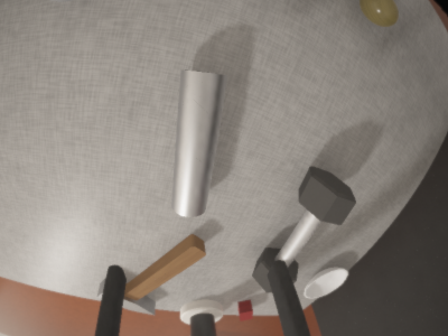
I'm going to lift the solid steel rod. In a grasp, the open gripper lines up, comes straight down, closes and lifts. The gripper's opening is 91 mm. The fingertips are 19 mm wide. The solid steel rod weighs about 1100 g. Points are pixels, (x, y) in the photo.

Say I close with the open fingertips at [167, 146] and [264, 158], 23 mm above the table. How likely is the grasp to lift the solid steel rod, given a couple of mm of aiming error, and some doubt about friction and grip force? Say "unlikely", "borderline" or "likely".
borderline
